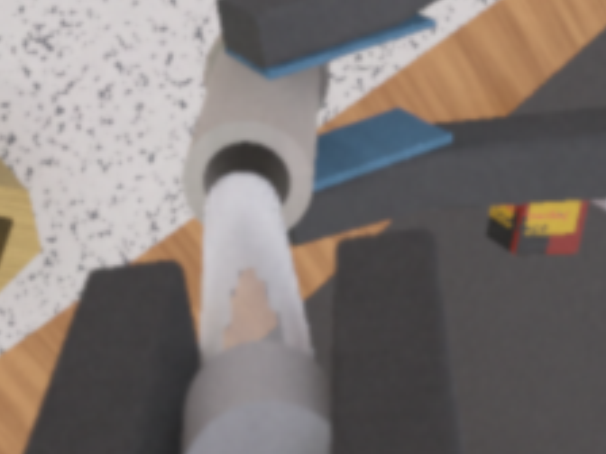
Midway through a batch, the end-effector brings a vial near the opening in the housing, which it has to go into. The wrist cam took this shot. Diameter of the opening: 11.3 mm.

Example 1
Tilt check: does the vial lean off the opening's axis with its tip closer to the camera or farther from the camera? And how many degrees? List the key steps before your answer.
Tip at (242, 208)
50 mm back along its center line: (252, 325)
If it were straight, that would be at (198, 438)
The difference has a component of 112.5 px closer to the camera
At about 9.64 px/mm, that's 112.5 / 9.64 = 11.7 mm
Its rear end leans asin(11.7 / 50) = 14° that way, so its tip points farther from the camera
Answer: farther, 14 degrees

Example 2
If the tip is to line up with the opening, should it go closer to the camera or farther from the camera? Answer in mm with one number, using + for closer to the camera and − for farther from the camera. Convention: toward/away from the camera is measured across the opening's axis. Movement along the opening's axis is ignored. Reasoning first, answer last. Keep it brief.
Tip at (242, 208), opening at (246, 182)
Gap along the axis ≈ 2.5 mm
Pushed straight in, it lands at (243, 200)
Its miss has a component of 18.2 px farther from the camera
Scale that way ≈ 7.21 px/mm
Offset = 18.2 / 7.21 = 2.5 mm
Answer: +2.5

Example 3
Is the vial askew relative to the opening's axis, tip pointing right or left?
left
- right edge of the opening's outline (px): (290, 190)
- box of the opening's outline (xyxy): [202, 141, 291, 222]
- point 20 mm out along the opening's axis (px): (233, 253)
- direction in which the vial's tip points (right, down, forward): [-0.06, -0.07, 1.00]
